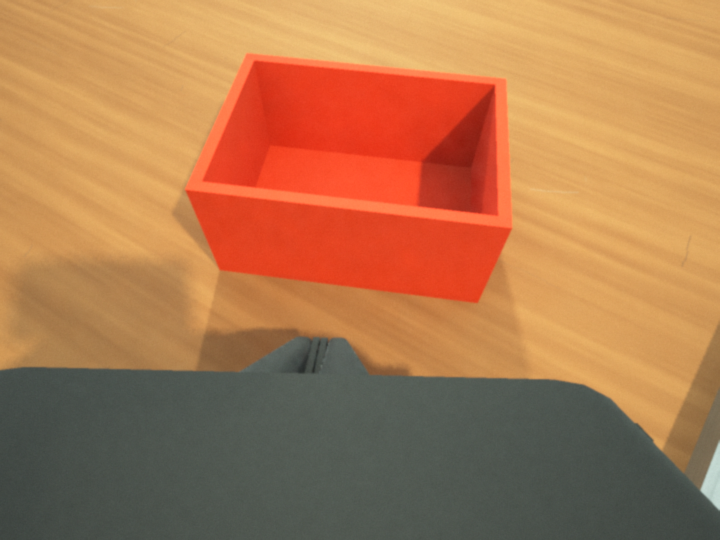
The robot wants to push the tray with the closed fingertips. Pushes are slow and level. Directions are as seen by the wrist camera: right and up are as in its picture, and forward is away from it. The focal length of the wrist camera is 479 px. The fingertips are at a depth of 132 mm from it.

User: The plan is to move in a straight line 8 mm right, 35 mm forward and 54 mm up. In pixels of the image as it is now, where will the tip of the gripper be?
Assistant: (352, 184)

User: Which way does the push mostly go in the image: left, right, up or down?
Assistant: up

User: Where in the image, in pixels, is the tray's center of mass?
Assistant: (360, 184)

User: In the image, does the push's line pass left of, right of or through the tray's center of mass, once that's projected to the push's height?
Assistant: Through it

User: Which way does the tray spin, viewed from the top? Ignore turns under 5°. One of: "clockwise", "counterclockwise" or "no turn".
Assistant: no turn

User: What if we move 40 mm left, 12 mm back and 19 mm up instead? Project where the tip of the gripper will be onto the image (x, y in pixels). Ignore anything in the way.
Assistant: (155, 291)

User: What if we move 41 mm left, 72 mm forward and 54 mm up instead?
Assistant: (237, 199)

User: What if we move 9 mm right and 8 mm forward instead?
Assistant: (354, 351)

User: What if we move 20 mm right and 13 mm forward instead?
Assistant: (390, 348)

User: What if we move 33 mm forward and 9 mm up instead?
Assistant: (328, 312)

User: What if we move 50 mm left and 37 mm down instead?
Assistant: (139, 492)
